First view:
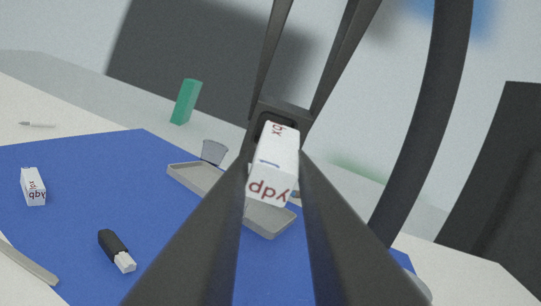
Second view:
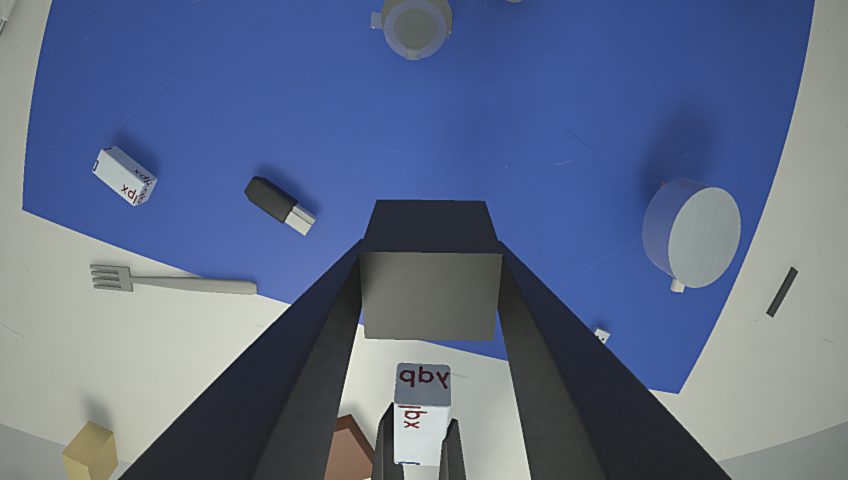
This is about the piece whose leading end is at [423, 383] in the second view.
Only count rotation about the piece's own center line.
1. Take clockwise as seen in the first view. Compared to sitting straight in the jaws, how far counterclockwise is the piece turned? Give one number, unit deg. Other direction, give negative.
-19
